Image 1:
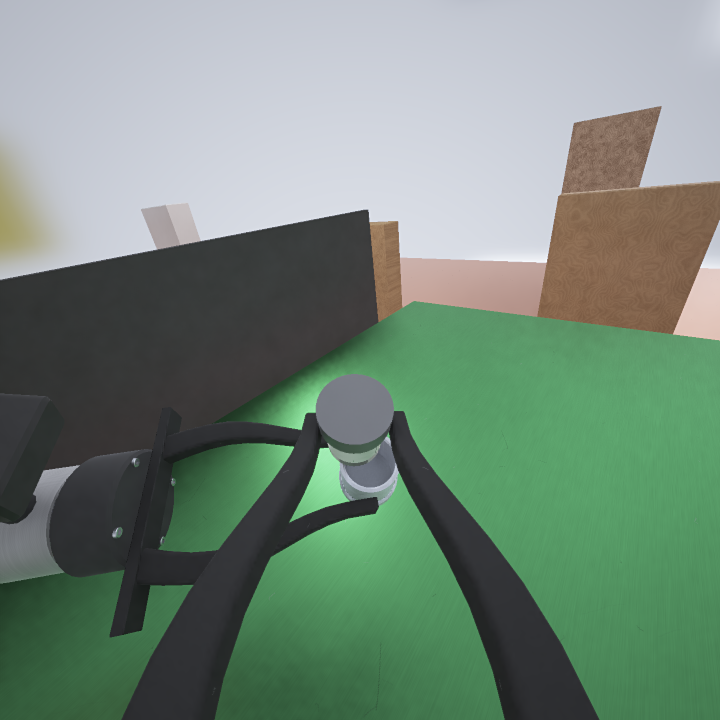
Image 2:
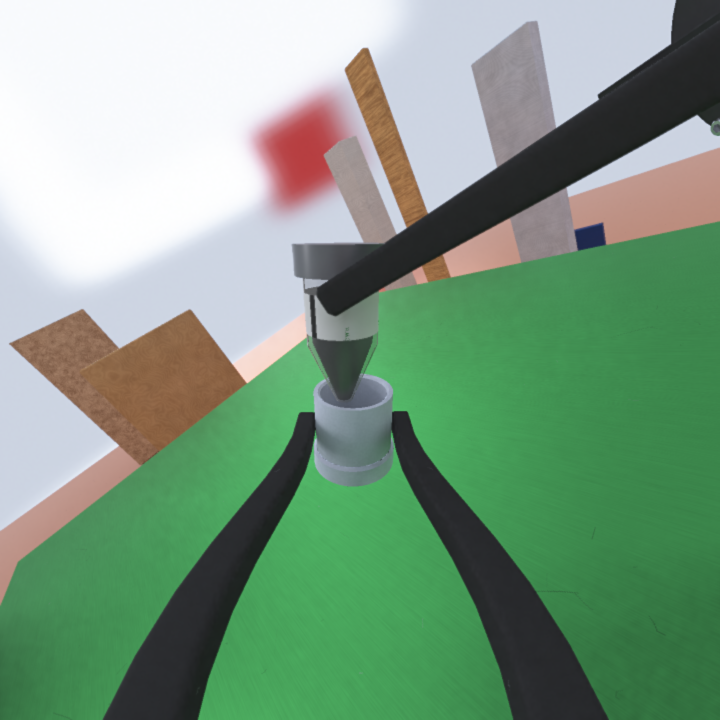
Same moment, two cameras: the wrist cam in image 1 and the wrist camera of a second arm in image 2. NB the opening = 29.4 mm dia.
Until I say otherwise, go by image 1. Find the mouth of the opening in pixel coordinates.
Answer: [369, 460]

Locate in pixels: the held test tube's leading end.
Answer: [354, 455]

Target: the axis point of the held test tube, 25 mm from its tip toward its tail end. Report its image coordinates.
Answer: [354, 438]

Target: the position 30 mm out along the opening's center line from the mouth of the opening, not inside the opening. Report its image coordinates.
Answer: [372, 440]

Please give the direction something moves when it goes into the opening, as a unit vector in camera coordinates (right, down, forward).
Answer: [-0.01, 0.58, 0.81]

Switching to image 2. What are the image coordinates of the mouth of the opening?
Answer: [353, 389]

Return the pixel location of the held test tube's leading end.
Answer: [344, 398]

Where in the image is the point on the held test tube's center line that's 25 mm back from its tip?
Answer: [342, 340]

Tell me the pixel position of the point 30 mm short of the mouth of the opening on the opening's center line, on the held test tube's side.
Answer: [352, 323]

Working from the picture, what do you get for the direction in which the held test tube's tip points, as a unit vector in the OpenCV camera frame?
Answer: [0.01, 0.93, 0.37]

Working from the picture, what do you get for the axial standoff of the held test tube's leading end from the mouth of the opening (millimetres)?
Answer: 0.4

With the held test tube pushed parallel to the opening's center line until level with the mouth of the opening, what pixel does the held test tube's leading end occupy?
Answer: [344, 399]

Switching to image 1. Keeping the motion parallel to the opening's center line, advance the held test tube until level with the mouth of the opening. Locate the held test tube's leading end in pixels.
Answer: [354, 455]

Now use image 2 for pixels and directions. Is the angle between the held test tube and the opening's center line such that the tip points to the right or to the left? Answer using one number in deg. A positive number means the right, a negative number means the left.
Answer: 0

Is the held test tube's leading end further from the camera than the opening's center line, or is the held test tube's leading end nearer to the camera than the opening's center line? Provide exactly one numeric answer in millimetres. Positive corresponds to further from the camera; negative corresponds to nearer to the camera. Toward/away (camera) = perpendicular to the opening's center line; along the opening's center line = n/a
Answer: -8.5

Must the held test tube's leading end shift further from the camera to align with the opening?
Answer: Yes

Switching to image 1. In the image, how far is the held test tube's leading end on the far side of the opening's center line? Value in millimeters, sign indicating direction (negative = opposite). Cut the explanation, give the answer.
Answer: +1.9

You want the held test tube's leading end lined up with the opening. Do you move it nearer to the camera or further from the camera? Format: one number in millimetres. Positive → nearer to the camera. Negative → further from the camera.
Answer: +1.9
